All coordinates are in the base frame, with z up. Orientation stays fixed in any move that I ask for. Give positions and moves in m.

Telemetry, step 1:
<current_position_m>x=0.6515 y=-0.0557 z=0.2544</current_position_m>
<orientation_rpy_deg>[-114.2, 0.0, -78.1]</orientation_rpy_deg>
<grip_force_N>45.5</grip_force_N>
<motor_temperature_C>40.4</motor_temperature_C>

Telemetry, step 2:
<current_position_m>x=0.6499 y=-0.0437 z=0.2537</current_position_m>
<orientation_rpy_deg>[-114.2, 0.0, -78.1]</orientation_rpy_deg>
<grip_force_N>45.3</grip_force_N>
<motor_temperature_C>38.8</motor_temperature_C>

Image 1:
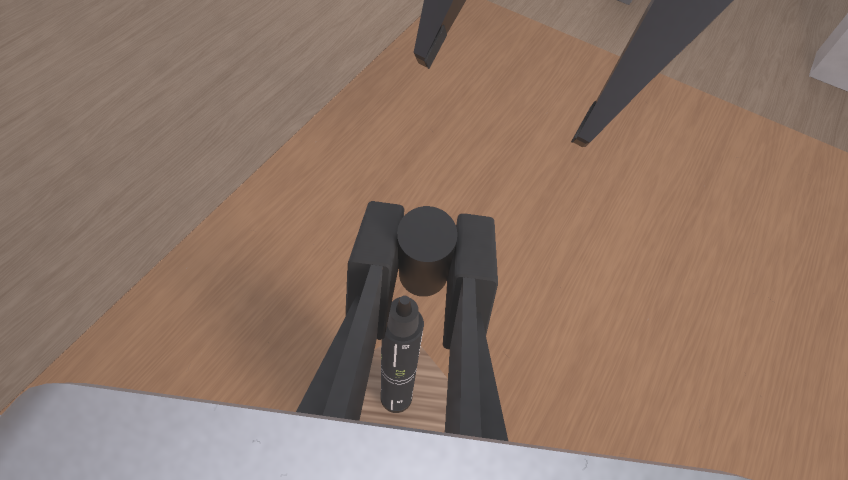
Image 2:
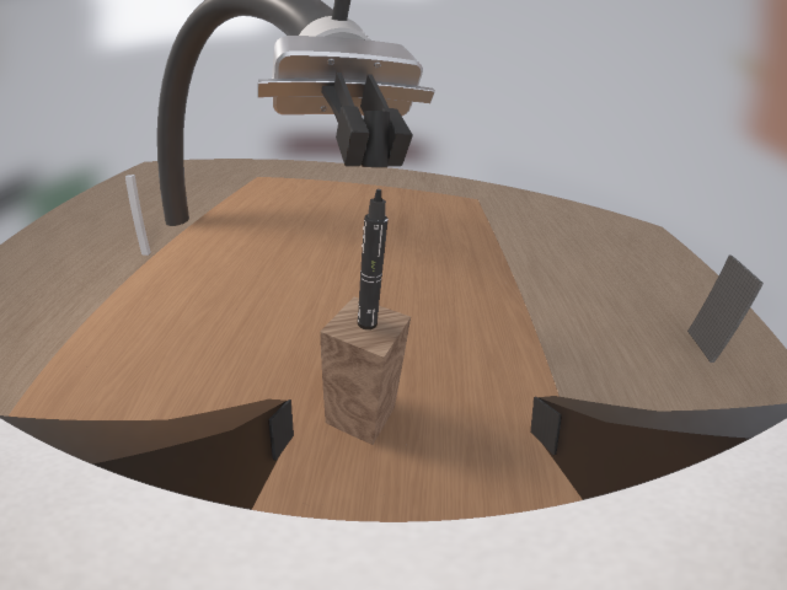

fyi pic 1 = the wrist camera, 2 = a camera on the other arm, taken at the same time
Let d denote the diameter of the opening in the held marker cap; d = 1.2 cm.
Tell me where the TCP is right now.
x=0.6499 y=-0.0437 z=0.2537
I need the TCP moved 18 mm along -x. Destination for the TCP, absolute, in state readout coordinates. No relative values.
x=0.6319 y=-0.0437 z=0.2537
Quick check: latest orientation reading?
[-114.2, 0.0, -78.1]
